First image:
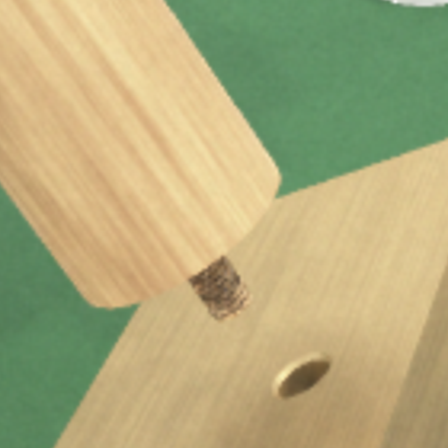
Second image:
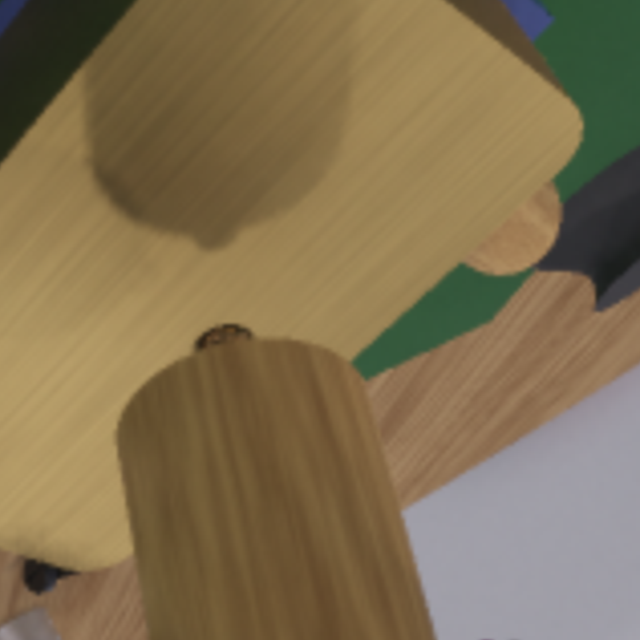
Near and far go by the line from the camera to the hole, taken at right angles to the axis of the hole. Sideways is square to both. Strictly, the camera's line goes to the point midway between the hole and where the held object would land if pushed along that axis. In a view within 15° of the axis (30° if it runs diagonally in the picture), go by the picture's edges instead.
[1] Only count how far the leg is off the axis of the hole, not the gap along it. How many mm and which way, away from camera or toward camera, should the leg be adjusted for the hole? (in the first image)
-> 10 mm toward the camera.
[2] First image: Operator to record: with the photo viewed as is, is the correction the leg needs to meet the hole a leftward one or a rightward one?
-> Rightward
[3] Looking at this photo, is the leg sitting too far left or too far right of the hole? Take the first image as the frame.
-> It's sitting too far left.
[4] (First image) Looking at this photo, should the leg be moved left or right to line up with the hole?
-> It should be moved right.
